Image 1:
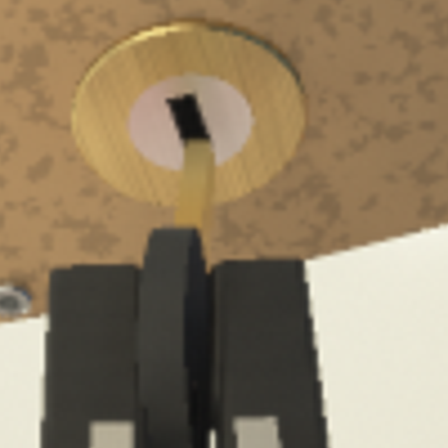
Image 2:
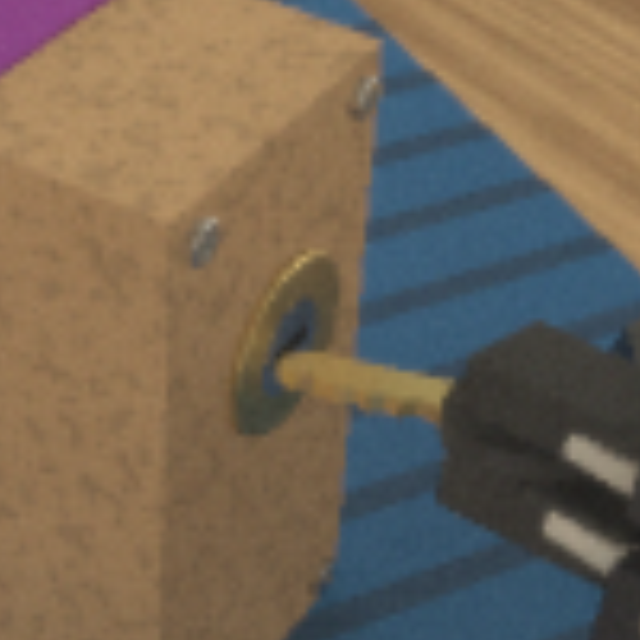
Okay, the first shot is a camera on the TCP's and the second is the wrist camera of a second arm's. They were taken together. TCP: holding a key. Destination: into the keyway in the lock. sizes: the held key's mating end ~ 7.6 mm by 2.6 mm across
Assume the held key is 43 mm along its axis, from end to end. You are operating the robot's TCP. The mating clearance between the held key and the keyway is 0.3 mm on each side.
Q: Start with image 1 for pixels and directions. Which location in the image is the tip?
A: (202, 157)
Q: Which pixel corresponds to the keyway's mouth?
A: (190, 124)
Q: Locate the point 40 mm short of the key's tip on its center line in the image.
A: (172, 412)
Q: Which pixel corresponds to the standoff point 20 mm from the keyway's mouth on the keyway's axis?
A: (199, 254)
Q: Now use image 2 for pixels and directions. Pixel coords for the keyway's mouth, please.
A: (289, 346)
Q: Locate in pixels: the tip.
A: (280, 368)
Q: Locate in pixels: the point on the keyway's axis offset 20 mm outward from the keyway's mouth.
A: (425, 403)
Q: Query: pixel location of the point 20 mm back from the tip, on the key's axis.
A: (429, 401)
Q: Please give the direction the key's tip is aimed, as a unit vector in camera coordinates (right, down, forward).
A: [-0.96, -0.20, 0.21]
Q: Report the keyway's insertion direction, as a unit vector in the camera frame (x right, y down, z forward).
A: [-0.88, -0.36, 0.31]
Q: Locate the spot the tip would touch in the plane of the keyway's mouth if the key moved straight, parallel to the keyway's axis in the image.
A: (273, 364)
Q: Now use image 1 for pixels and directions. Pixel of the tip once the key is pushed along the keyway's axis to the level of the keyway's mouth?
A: (202, 150)
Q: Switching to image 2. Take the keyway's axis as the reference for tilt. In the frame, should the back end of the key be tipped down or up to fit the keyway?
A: down
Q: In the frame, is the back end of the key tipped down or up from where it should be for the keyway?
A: up
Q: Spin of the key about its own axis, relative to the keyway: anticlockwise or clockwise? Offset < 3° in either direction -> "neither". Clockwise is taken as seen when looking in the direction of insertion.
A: Clockwise
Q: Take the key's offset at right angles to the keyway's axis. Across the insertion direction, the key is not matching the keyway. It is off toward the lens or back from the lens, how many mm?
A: Toward the lens, 2.8 mm.
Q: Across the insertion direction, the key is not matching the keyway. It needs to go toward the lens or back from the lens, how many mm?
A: Back from the lens, 2.8 mm.
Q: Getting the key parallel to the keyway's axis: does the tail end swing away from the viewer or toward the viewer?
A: Toward
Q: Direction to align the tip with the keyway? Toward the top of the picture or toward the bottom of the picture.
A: Up
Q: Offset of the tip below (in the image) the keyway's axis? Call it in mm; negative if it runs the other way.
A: 3.0
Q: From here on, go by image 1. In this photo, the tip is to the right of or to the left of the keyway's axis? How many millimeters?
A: Right, 1.1 mm
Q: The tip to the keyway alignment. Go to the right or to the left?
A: Left
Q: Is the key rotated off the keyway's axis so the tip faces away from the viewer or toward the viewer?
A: Away
